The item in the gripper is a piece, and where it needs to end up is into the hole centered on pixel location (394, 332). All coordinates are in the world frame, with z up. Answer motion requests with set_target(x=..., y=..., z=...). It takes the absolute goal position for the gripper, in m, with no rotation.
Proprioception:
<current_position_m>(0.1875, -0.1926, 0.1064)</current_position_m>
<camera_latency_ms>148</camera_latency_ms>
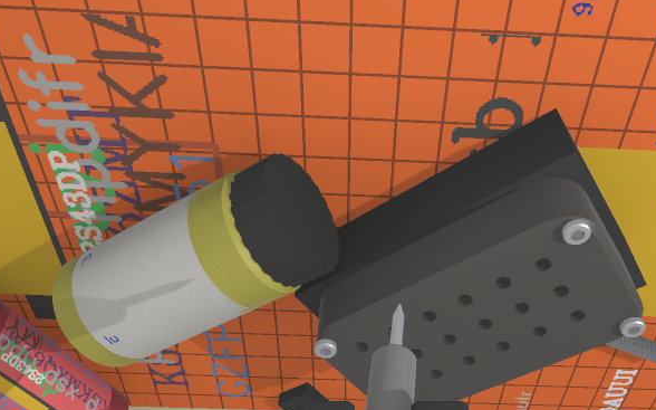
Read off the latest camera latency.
148 ms
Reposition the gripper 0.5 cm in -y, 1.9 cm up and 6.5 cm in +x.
set_target(x=0.2525, y=-0.1976, z=0.1254)
